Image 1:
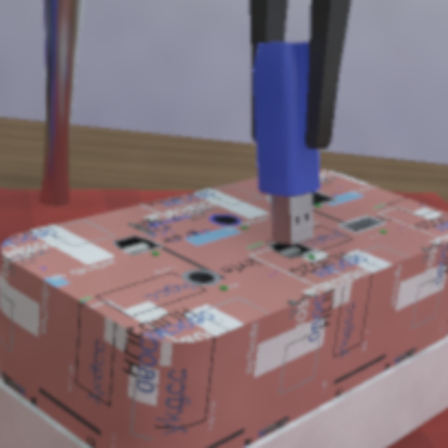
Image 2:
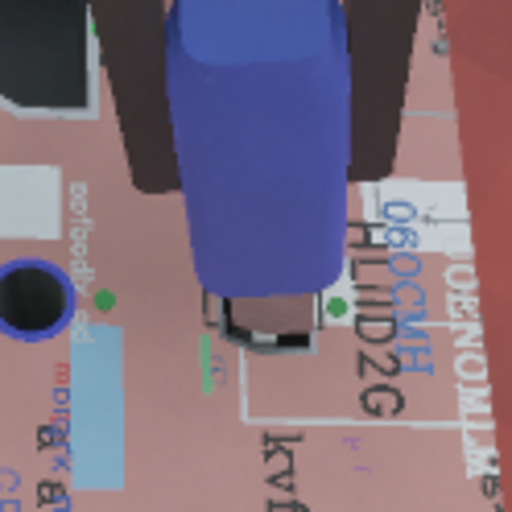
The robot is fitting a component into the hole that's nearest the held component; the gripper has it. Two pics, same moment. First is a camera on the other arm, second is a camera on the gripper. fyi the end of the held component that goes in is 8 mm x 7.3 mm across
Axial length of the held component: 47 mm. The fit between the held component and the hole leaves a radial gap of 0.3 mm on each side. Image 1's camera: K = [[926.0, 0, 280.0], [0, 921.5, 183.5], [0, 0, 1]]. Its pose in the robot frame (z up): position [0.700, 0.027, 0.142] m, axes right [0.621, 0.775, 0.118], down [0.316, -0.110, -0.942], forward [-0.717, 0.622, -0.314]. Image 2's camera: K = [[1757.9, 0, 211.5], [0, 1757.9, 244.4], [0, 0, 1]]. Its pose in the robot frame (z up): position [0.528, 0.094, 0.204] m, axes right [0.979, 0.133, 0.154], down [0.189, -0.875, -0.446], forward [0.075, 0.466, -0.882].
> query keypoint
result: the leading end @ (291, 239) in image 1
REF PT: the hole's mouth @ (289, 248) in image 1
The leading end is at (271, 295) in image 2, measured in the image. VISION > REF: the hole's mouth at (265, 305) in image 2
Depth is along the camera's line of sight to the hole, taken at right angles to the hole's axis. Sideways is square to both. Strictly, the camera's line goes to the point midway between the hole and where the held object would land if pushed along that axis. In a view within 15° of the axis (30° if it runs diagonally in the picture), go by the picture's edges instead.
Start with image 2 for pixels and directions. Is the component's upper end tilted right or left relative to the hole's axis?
left

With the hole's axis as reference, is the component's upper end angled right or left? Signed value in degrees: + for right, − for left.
-11

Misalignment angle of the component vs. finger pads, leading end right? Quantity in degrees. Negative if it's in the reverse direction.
1

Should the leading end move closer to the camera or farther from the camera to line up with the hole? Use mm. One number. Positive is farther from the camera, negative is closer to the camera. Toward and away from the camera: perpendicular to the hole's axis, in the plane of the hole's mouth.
-0.1

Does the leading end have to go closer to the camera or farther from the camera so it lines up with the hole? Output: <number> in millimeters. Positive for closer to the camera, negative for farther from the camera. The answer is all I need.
0.1

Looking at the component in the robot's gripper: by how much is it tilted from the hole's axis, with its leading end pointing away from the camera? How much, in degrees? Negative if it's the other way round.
5

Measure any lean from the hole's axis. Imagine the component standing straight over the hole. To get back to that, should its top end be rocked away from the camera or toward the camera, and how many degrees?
Away from the camera, 5 degrees.

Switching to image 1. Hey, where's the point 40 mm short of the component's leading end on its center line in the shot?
(284, 73)

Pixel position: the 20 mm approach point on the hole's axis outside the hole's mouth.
(299, 170)

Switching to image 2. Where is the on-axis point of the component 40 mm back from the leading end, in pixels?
(257, 62)

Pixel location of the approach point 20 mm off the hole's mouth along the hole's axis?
(309, 205)

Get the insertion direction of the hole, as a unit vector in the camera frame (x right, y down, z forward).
[-0.15, 0.45, 0.88]

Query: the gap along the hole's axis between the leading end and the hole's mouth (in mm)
2.3 mm

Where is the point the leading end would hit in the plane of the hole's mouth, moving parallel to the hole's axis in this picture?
(266, 305)

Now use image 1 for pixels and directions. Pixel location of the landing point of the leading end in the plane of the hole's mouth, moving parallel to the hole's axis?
(290, 248)

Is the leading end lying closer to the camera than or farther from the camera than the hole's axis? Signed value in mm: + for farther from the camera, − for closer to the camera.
-0.1

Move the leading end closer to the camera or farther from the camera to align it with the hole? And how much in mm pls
farther, 0.1 mm
